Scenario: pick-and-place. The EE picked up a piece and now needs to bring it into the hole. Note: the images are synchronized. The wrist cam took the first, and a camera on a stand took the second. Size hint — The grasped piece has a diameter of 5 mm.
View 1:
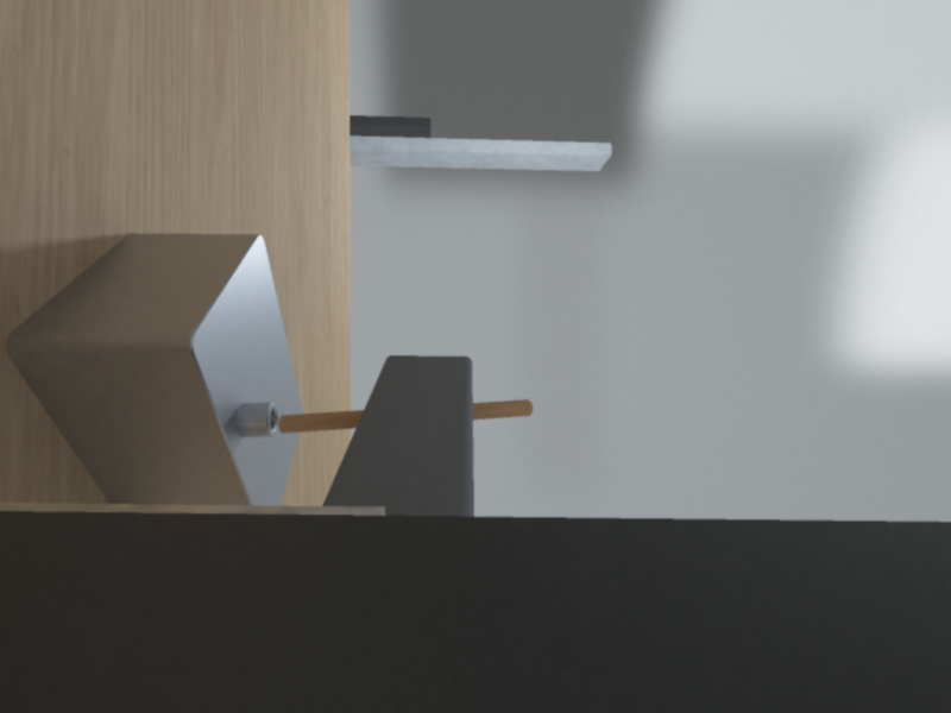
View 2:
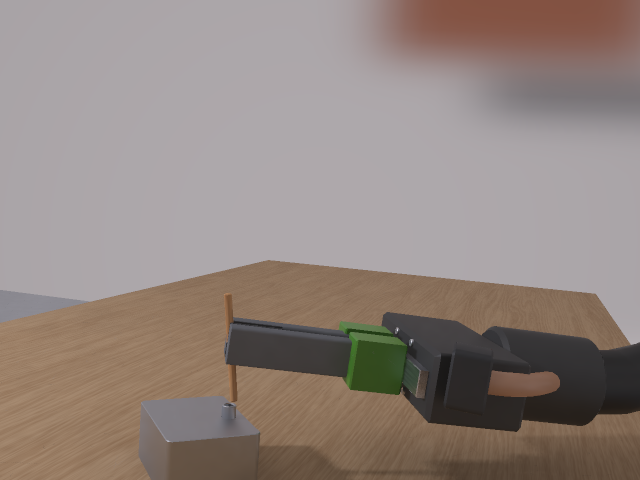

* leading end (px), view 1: [279, 424]
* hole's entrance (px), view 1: [274, 419]
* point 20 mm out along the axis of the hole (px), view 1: [348, 417]
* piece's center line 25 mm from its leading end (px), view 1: [374, 418]
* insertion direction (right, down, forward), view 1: [-1.00, 0.01, -0.09]
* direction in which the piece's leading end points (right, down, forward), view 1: [-0.98, 0.05, -0.20]
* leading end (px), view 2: [233, 401]
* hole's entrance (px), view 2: [229, 404]
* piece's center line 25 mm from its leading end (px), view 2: [231, 363]
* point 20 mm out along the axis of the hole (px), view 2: [231, 374]
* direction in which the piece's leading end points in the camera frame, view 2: [0.04, 1.00, 0.09]
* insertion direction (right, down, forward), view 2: [-0.07, 0.99, 0.08]
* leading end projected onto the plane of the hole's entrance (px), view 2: [233, 404]
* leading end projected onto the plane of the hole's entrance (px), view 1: [270, 424]
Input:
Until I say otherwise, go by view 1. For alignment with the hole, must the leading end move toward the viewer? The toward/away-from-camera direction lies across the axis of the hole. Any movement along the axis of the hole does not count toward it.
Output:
no
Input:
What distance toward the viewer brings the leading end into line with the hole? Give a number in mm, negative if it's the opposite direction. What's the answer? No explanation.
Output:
-3
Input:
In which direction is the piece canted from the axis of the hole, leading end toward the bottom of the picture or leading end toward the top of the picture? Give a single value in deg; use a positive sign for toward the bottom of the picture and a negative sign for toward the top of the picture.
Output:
3
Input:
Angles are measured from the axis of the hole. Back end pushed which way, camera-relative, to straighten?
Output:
Toward the camera.
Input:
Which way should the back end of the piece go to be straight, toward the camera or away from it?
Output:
Toward the camera, by 6°.
